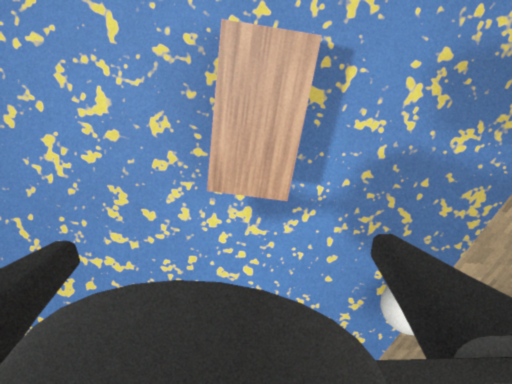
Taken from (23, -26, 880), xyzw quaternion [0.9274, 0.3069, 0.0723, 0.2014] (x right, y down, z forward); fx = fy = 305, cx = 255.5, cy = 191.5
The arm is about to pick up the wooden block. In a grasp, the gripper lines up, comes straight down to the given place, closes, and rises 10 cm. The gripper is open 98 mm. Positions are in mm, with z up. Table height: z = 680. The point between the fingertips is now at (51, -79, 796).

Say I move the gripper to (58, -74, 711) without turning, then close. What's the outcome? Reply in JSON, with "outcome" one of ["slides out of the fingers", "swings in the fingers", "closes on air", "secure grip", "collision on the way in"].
{"outcome": "secure grip"}

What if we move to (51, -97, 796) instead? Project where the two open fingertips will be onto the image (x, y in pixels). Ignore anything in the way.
(57, 286) and (334, 280)

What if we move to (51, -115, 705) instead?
(128, 205) and (281, 201)
